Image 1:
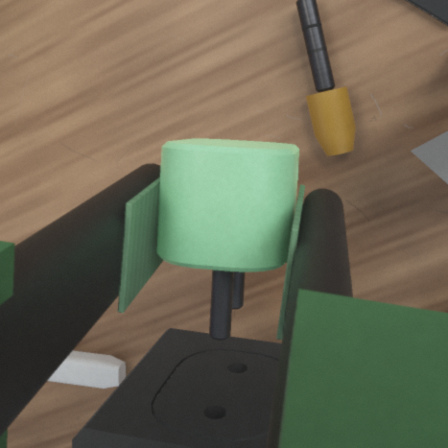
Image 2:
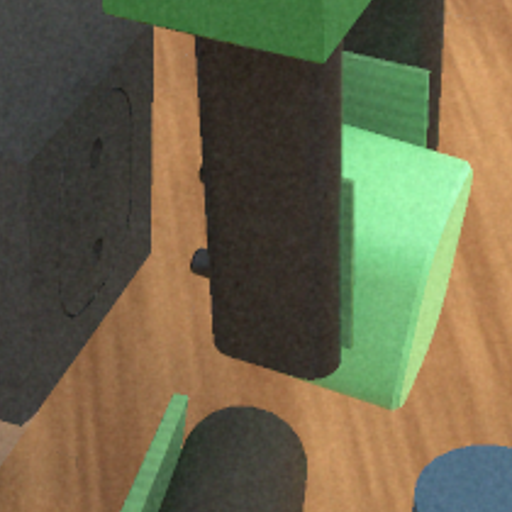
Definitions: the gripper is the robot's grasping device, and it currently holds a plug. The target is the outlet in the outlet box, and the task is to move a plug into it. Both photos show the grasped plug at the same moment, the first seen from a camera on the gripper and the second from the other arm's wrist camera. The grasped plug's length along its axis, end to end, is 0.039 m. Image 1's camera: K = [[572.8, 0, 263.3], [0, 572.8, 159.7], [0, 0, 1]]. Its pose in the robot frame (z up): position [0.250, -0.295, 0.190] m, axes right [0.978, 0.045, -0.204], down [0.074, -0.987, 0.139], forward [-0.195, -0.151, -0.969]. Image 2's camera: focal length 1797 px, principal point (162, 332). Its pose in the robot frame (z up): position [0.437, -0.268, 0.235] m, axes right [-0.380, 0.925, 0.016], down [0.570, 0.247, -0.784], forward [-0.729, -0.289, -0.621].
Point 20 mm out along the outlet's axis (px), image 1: (230, 304)
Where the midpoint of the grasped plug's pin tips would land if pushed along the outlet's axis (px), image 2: (95, 190)
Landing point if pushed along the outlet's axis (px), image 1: (224, 395)
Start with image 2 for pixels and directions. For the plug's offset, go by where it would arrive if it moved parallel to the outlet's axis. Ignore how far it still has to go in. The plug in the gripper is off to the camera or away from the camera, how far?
To the camera, 2 mm.
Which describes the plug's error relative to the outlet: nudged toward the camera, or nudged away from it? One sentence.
It's nudged toward the camera.
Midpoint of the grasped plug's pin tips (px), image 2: (198, 215)
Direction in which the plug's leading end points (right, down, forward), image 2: [-0.92, -0.31, 0.23]
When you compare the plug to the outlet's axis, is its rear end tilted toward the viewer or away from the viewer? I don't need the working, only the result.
Away
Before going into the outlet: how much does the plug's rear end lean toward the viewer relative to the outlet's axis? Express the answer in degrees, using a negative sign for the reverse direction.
-3.2
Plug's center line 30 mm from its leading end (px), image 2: (381, 273)
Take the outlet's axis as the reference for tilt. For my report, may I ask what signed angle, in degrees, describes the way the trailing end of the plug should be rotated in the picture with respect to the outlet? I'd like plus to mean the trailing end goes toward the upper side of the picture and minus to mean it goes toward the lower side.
+3.8°
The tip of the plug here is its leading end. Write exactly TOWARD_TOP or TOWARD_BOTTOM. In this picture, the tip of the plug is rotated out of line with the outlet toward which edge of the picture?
TOWARD_TOP
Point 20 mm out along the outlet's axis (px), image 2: (213, 232)
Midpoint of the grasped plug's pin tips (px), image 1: (227, 320)
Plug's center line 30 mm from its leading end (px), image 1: (234, 183)
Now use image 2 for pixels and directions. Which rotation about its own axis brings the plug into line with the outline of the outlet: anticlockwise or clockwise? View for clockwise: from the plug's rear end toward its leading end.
Clockwise
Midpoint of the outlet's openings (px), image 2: (96, 203)
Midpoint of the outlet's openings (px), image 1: (227, 388)
